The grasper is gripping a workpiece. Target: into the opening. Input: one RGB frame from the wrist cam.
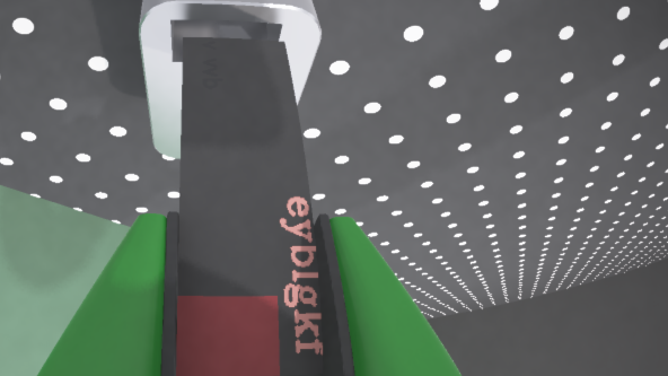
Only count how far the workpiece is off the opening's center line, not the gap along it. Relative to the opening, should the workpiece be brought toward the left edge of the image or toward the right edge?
It should be brought toward the left edge.
